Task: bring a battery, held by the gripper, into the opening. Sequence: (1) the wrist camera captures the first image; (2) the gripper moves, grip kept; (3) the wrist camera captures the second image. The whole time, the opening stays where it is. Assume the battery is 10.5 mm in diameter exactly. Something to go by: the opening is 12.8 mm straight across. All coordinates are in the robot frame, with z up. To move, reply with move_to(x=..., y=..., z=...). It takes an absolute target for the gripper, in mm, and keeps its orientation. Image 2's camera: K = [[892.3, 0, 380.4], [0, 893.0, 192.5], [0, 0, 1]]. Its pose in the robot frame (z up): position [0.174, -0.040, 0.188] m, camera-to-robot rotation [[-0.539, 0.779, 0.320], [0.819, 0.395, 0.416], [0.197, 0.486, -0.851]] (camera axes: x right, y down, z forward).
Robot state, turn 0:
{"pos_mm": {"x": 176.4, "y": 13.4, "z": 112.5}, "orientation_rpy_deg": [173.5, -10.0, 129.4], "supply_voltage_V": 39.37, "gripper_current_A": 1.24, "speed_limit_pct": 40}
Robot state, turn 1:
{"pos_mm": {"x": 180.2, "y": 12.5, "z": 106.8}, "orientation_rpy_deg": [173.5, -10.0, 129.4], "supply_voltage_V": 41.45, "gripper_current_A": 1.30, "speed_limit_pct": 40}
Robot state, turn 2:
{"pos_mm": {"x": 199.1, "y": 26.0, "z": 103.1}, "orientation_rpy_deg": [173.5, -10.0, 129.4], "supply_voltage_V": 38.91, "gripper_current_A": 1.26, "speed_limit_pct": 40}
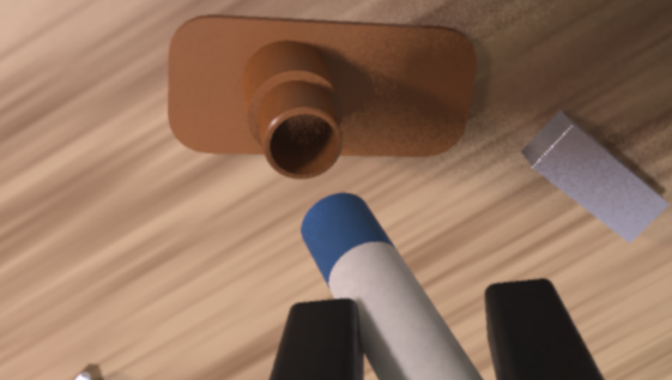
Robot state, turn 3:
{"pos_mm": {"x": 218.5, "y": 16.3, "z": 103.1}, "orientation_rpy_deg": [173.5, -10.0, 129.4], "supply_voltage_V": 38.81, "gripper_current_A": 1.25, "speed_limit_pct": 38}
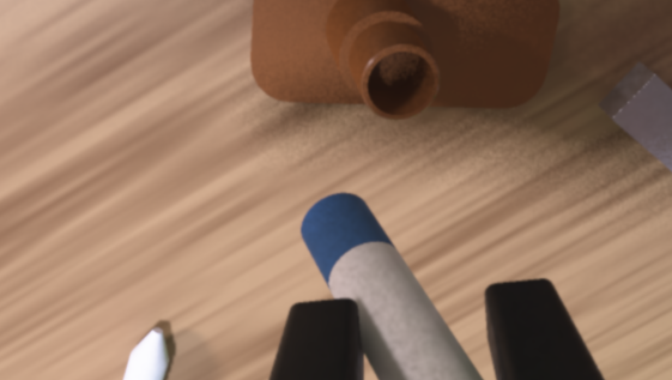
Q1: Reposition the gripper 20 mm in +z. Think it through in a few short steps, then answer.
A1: Now at {"x": 218.5, "y": 16.3, "z": 103.1}
Move by {"x": 0.0, "y": 0.0, "z": 20.0}
x: 218.5 + 0.0 = 218.5
y: 16.3 + 0.0 = 16.3
z: 103.1 + 20.0 = 123.1
Final answer: move_to(x=218.5, y=16.3, z=123.1)
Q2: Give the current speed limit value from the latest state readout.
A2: 38%
